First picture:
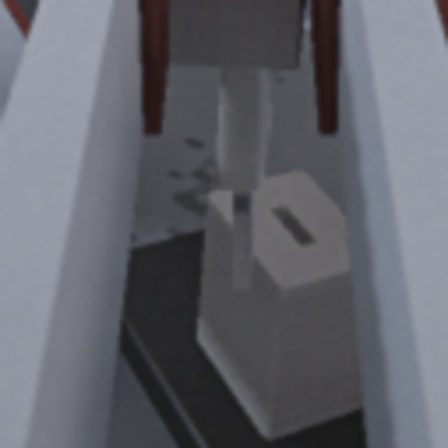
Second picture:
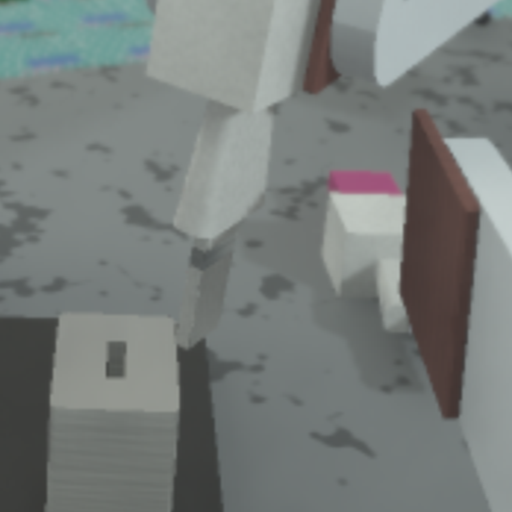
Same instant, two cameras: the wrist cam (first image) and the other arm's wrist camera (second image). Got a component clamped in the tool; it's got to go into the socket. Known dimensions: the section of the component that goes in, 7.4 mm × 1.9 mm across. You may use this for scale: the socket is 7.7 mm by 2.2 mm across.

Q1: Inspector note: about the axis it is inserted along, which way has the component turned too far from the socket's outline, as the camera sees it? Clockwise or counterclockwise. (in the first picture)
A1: clockwise
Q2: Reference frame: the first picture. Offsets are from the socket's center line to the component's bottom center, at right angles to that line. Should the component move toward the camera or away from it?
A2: away
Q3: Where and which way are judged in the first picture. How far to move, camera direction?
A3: 9.6 mm away from the camera.
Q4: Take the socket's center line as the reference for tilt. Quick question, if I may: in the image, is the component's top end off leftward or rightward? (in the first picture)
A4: It is off 4° leftward.
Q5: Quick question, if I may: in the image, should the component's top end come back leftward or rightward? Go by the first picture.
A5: It should come back 4° rightward.
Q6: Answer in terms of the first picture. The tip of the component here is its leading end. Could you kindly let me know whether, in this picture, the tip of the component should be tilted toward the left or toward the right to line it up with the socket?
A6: The tip should be tilted toward the left.
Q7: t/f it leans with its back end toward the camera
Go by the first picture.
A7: true
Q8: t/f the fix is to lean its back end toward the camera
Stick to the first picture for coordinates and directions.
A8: false
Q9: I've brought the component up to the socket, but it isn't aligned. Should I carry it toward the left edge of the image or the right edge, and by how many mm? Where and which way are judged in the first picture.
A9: The right edge, 5.2 mm
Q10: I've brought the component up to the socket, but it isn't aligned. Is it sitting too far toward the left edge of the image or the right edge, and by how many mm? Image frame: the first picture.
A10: The left edge, 5.2 mm
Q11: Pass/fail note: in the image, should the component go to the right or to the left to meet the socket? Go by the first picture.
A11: To the right
